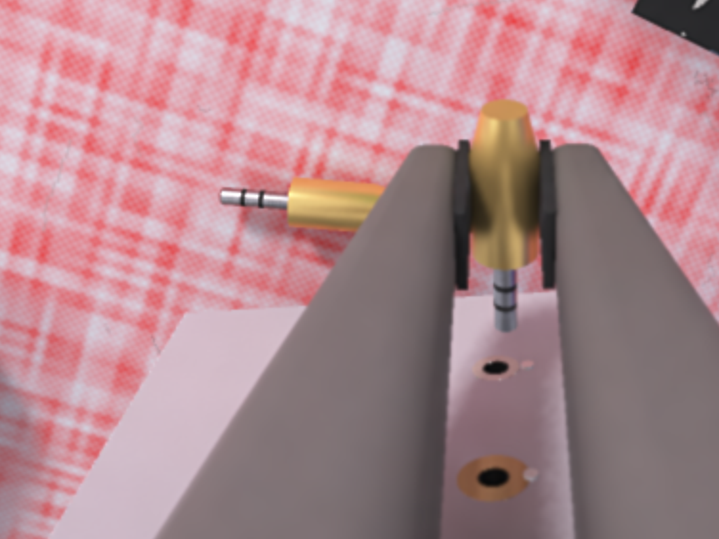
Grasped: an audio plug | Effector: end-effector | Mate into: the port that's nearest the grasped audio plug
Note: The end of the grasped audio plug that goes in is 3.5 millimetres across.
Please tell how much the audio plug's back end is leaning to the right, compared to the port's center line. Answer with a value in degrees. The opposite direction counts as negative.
+3
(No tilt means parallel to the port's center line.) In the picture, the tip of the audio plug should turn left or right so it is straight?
right
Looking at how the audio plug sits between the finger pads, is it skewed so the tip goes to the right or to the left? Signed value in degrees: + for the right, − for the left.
0
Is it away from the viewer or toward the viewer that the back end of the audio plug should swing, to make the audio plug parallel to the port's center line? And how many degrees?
away, 10 degrees
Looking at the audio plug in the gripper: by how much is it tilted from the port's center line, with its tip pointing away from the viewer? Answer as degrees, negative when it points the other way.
+10
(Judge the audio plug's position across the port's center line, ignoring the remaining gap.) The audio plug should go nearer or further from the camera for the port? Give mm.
Further, 1.8 mm.
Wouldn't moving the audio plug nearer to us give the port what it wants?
No
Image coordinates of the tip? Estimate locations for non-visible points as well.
[505, 327]
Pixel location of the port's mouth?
[495, 367]
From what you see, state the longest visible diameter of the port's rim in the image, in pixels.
27 px
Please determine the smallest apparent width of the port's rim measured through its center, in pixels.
14 px
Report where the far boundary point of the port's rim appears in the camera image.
[495, 361]
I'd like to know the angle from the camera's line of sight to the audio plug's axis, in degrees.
52 degrees
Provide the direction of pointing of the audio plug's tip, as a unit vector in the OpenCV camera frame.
[0.02, 0.87, 0.48]
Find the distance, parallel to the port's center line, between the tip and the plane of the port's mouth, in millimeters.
7.9 mm
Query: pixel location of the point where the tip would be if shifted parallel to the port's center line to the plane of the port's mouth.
[509, 373]
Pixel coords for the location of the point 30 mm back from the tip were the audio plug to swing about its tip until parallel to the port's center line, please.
[491, 139]
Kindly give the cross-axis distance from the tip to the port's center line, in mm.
2.7 mm
